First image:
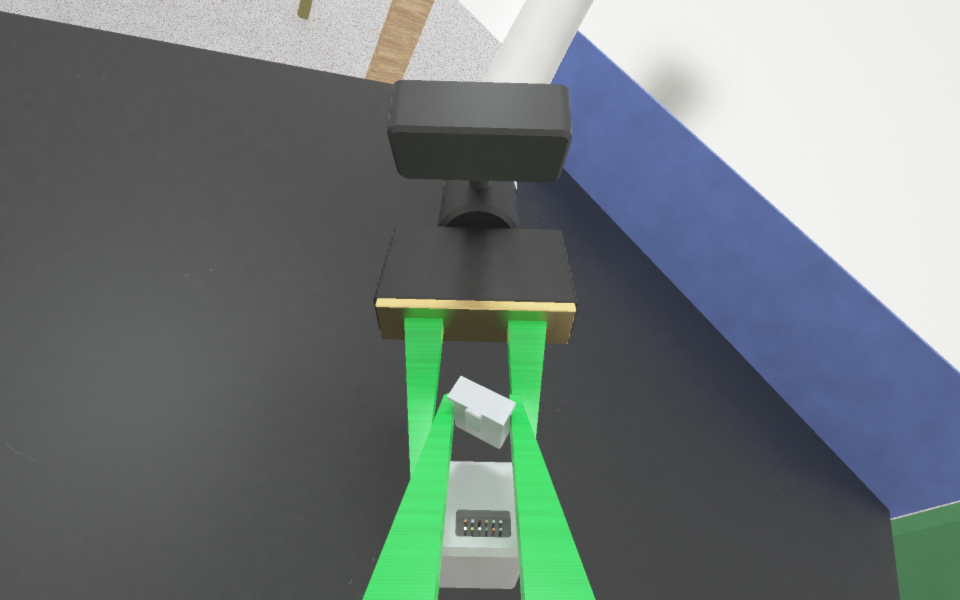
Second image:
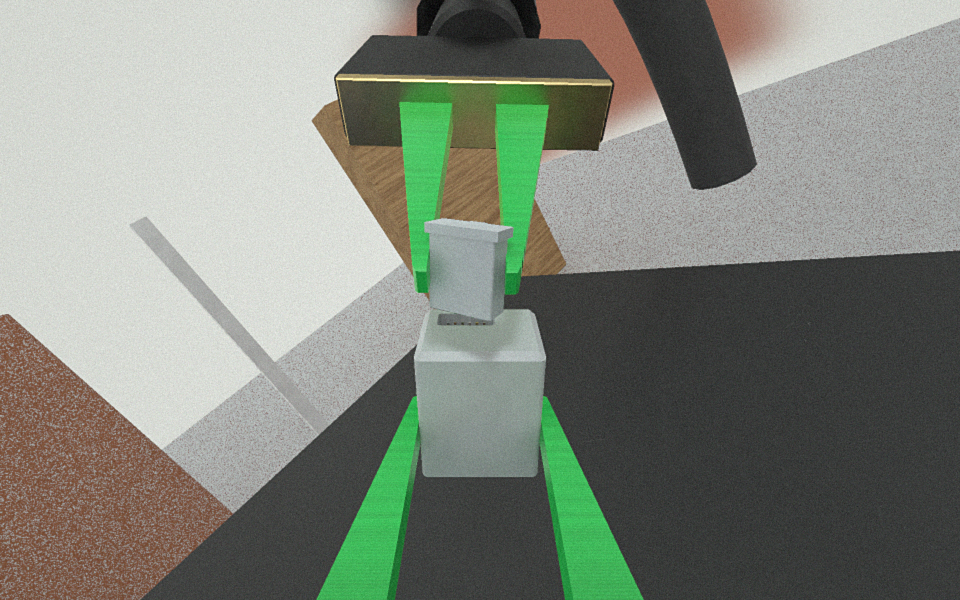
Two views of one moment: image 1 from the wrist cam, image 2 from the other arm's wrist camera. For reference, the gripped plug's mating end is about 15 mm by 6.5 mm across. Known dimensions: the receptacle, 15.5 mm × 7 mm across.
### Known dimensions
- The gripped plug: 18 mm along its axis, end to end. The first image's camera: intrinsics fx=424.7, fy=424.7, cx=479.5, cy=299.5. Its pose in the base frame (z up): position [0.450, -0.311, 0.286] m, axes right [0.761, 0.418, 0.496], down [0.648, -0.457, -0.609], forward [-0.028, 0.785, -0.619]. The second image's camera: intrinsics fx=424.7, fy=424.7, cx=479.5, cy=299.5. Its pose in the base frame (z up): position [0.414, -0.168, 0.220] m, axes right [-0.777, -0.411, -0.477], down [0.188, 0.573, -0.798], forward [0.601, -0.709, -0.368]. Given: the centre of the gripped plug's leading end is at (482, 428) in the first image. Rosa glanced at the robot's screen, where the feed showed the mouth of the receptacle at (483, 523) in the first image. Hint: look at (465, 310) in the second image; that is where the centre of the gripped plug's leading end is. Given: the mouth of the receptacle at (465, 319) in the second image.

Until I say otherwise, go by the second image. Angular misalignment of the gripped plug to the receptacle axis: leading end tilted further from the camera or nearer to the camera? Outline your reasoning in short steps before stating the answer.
Leading end at (465, 310)
10 mm back along its center line: (467, 264)
If it were straight, that would be at (465, 266)
The difference has a component of 1.6 px further from the camera
At about 1.69 px/mm, that's 1.6 / 1.69 = 0.9 mm
Its rear end leans asin(0.9 / 10) = 5° that way, so its leading end points nearer to the camera
Answer: Nearer
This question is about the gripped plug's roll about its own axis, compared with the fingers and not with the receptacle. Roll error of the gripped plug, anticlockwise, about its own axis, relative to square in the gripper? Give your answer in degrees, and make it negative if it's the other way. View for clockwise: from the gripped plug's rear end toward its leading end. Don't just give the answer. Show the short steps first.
Across its leading end, its midline runs from (436, 303) to (497, 317)
Square in the fingers, that would run from (430, 309) to (501, 311)
So it's rolled about 28° clockwise
Answer: -28
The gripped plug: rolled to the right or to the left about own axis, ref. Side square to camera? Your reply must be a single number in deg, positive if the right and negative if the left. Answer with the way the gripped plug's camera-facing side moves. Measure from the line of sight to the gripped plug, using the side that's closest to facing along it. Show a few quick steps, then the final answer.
Across its leading end, its midline runs from (436, 303) to (497, 317)
Square to the camera, that would run from (430, 309) to (501, 311)
So it's rolled about 29° to the left
Answer: -29
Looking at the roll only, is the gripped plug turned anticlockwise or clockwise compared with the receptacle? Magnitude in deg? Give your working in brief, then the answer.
Across its leading end, its midline runs from (436, 303) to (497, 317)
Matched to the receptacle, that would run from (430, 309) to (501, 311)
So it's rolled about 28° clockwise
Answer: 28° clockwise
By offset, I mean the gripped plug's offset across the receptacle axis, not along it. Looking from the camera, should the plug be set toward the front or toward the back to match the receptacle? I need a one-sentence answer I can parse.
It should be set toward the back.
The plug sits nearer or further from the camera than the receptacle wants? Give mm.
Nearer, 21.7 mm.
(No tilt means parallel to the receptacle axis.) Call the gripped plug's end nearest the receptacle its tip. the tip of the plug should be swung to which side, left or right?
right
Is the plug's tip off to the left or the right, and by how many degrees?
The left, 2°
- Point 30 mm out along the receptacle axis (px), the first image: (486, 479)
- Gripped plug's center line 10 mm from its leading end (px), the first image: (481, 413)
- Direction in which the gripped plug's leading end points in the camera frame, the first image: [0.02, 0.64, 0.77]
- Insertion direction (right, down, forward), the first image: [-0.02, 0.71, 0.71]
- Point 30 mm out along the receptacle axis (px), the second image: (464, 209)
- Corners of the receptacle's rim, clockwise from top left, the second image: (438, 313), (493, 313), (494, 325), (436, 325)
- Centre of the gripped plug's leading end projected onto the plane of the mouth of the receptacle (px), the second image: (466, 363)
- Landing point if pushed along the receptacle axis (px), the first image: (481, 449)
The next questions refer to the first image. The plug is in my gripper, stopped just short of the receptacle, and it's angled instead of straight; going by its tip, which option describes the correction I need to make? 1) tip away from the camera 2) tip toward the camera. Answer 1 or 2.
2
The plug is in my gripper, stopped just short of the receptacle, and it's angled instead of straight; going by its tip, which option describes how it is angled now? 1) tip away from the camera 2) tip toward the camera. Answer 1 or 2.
1
